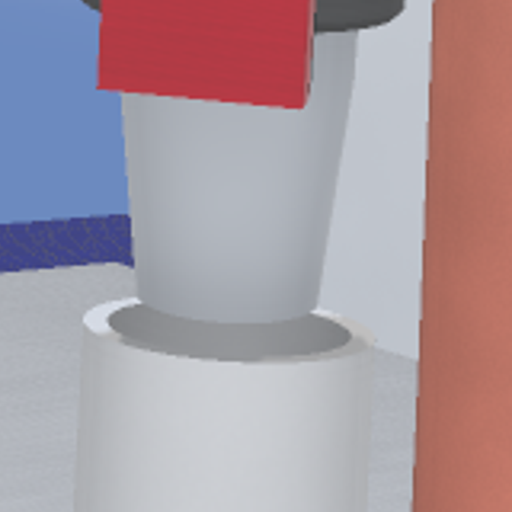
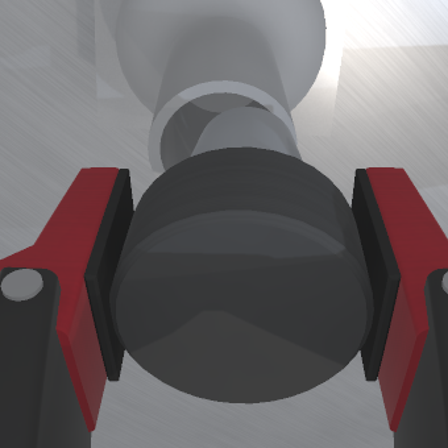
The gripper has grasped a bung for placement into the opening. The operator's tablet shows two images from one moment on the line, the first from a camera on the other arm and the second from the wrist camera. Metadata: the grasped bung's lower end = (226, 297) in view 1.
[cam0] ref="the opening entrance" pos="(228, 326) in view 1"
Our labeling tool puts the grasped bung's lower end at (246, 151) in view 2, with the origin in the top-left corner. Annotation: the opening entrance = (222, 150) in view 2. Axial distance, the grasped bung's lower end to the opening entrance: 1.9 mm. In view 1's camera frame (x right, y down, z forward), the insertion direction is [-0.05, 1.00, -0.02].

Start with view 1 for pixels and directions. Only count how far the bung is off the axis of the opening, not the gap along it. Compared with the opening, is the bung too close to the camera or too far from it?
Too far

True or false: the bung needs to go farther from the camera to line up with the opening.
False

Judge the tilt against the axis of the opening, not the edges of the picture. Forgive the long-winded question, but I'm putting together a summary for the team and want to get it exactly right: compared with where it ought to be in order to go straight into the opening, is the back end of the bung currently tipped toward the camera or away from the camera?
Toward

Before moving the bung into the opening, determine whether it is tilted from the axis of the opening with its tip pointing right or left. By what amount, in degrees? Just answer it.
right, 1°
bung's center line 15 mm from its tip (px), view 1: (232, 149)
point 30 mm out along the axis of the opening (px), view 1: (244, 22)
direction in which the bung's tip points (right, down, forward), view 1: [-0.04, 1.00, 0.04]
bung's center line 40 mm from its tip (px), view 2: (241, 293)
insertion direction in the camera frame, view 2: [-0.04, -0.49, 0.87]
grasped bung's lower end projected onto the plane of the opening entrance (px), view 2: (246, 146)
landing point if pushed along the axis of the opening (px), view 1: (225, 316)

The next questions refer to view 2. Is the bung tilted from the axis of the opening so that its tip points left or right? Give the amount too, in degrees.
right, 3°

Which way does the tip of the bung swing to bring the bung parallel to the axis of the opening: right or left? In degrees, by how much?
left, 3°
